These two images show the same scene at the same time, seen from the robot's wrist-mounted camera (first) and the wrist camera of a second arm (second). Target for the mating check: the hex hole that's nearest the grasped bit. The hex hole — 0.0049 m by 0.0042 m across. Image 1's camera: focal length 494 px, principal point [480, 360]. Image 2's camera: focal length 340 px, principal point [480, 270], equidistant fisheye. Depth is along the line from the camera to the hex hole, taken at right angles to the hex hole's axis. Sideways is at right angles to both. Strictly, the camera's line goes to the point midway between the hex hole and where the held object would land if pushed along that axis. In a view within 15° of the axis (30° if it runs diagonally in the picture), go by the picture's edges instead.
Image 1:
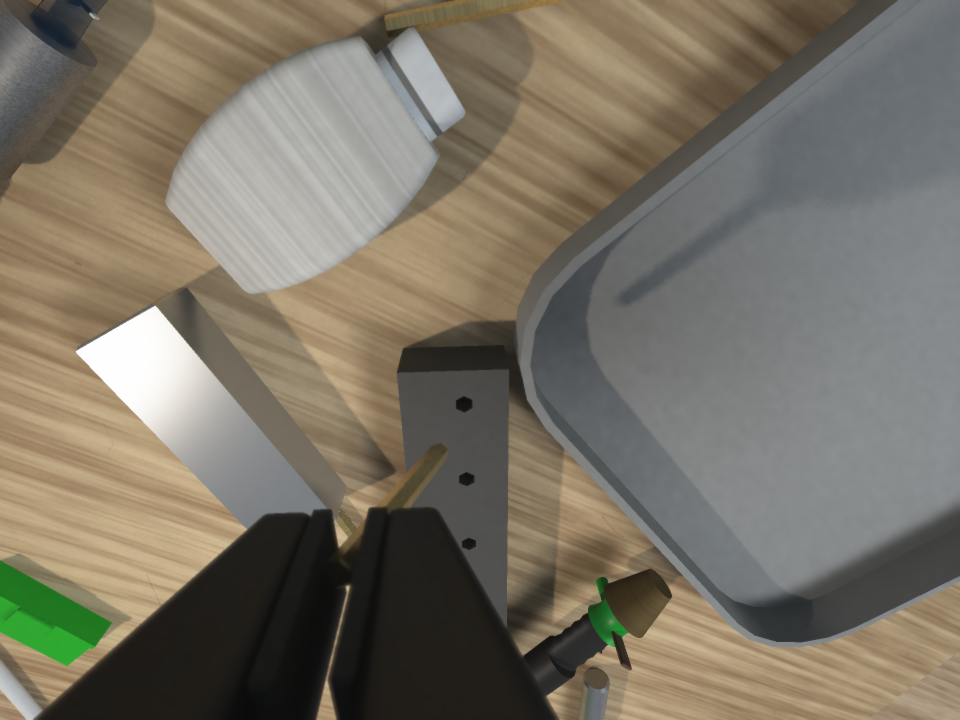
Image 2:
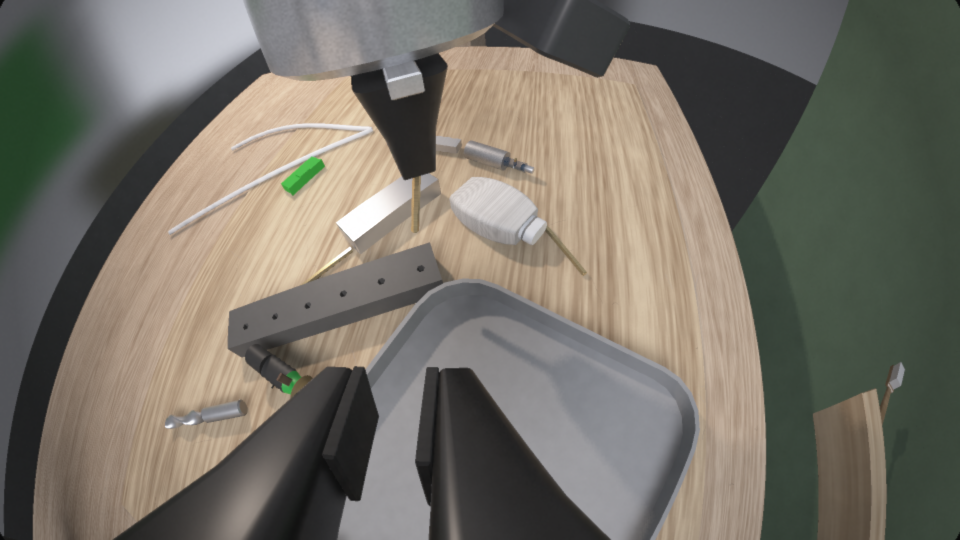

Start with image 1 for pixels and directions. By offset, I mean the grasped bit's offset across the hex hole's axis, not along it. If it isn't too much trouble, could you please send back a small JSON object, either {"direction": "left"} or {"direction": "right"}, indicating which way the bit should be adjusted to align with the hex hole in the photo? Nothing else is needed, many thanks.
{"direction": "right"}
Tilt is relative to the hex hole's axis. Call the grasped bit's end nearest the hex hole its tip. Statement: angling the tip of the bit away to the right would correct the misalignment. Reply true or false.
false
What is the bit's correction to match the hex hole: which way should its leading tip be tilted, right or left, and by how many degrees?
Left, 14 degrees
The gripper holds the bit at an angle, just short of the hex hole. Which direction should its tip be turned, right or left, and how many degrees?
Left, 14 degrees
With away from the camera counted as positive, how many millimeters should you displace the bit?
3.3 mm
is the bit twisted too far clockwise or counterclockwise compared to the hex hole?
clockwise
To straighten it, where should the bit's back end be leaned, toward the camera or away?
It should be leaned away from the camera.
